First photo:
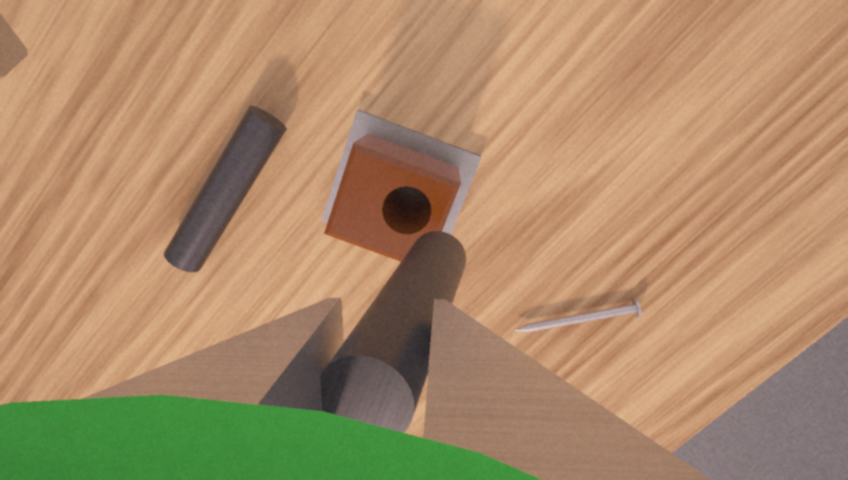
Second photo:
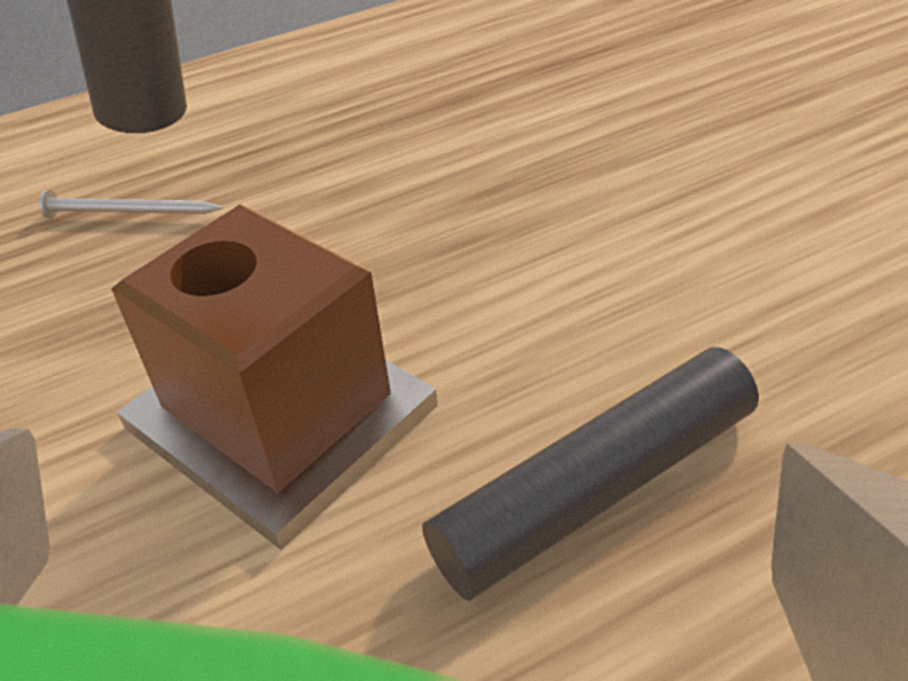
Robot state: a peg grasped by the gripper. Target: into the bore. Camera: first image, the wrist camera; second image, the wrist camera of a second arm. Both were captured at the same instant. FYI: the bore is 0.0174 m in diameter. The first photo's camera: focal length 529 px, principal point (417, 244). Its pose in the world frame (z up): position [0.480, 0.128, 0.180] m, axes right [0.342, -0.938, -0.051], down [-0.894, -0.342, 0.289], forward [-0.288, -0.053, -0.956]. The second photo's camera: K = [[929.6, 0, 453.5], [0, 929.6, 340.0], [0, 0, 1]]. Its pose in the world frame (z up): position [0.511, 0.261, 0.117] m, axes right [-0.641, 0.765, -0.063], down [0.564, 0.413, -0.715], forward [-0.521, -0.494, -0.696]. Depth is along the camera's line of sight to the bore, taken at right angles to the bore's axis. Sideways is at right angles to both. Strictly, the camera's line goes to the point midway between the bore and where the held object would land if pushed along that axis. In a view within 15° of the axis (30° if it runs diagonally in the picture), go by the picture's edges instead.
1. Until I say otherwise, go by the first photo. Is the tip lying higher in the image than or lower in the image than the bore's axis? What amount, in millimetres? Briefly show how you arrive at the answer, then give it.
Tip at (438, 258), bore at (406, 210)
Gap along the axis ≈ 30.4 mm
Pushed straight in, it lands at (439, 231)
Its miss has a component of 20.0 px down in the image
Scale that way ≈ 2.76 px/mm
Offset = 20.0 / 2.76 = 7.2 mm
Answer: Lower, 7.2 mm

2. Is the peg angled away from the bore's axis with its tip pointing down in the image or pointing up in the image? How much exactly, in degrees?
0°

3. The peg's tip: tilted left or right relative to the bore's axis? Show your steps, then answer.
Tip at (438, 258)
50 mm back along its center line: (399, 333)
If it were straight, that would be at (434, 334)
The difference has a component of 35.6 px left
At about 4.8 px/mm, that's 35.6 / 4.8 = 7.4 mm
Its back end leans asin(7.4 / 50) = 9° that way, so its tip points right
Answer: Right
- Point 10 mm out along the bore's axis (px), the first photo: (404, 217)
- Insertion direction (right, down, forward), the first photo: [0.05, -0.29, 0.96]
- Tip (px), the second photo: (140, 107)
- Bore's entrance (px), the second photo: (213, 267)
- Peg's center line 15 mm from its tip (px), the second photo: (126, 33)
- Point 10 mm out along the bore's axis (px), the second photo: (200, 227)
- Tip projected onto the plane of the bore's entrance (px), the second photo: (183, 236)
